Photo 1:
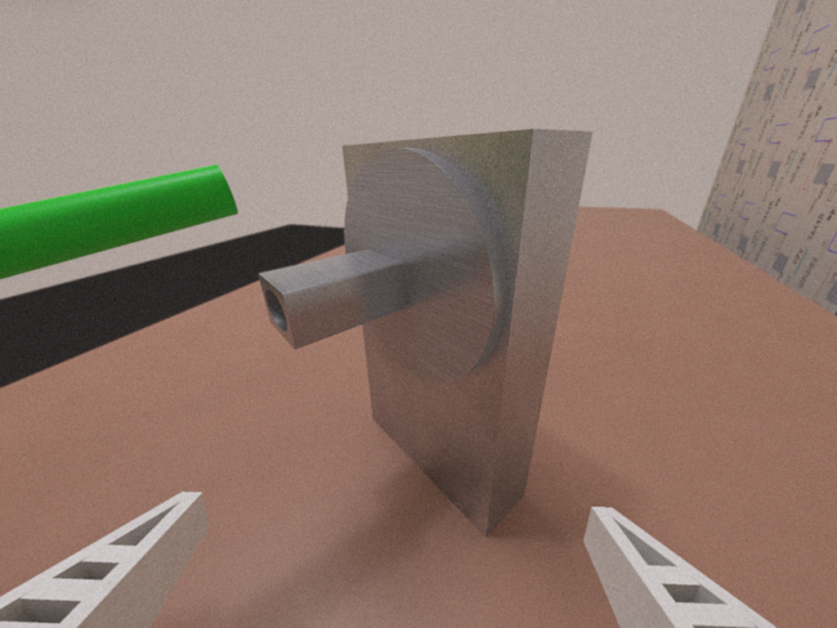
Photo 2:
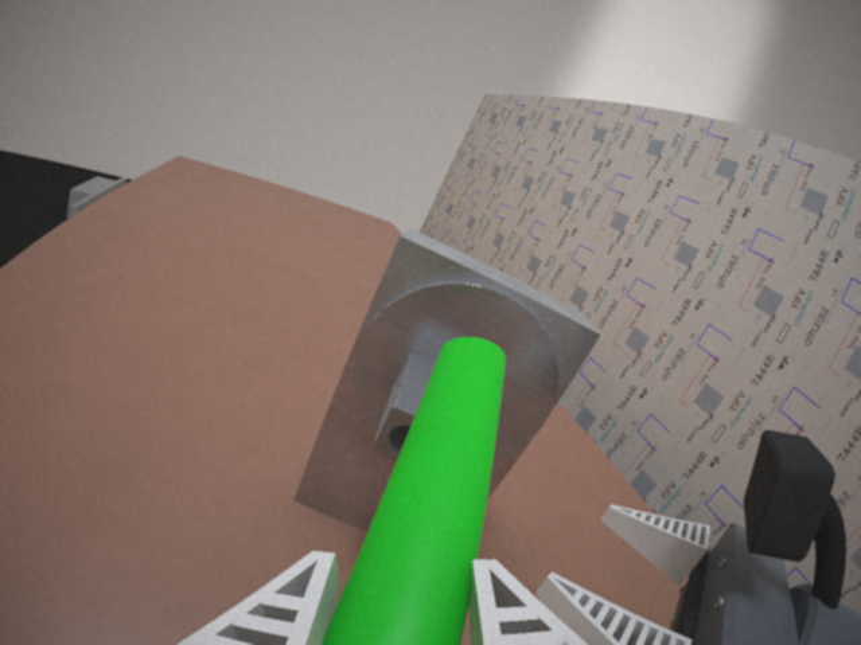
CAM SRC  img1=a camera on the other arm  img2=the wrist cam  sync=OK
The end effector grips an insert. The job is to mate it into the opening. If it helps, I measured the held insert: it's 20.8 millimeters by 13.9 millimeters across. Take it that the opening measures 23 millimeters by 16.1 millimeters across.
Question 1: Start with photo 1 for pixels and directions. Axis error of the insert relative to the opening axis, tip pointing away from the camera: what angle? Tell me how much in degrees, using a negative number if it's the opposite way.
-6
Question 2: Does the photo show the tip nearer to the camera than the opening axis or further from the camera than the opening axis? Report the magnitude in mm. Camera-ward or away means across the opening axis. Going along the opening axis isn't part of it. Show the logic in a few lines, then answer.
Photo 1: tip at (227, 190), opening at (275, 310)
Photo 2: tip at (472, 356), opening at (417, 445)
Let g be the gap along the axis, d the offset away from photo 1's camera, and s the offset downward in photo 1
s ≈ -41.9 mm
In photo 1 it looks 2.0 mm out along the axis: 0.98 g + 0.2 d + 0.03 s = 2.0
In photo 2 it looks 12.1 mm across the axis (right is positive): -1.0 d - 0.02 s = 12.1
Solving: g = 5.6 mm, d = -11.3 mm
Final answer: nearer, 11.3 mm
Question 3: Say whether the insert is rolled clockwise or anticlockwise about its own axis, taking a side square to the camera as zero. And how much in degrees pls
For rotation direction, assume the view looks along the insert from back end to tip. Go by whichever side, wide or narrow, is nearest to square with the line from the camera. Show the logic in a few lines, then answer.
Across its tip, its midline runs from (216, 168) to (237, 212)
Square to the camera, that would run from (216, 166) to (237, 212)
So it's rolled about 18° anticlockwise
Final answer: anticlockwise, 18°
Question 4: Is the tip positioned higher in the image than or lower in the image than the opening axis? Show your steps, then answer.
Tip at (227, 190), opening at (275, 310)
Gap along the axis ≈ 5.7 mm
Pushed straight in, it lands at (247, 189)
Its miss has a component of 124.1 px toward the top of the picture
Scale that way ≈ 2.96 px/mm
Offset = 124.1 / 2.96 = 41.9 mm
Final answer: higher
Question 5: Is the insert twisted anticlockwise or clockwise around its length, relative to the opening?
anticlockwise
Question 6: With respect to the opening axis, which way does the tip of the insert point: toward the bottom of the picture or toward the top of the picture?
up
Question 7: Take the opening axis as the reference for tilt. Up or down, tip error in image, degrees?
Up 8°
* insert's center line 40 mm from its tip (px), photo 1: (60, 230)
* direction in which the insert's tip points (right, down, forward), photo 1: [0.80, -0.42, 0.44]
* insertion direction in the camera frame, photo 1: [0.77, -0.29, 0.57]
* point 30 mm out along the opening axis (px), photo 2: (407, 499)
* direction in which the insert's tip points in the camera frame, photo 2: [0.22, -0.45, 0.86]
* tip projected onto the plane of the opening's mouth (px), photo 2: (472, 349)
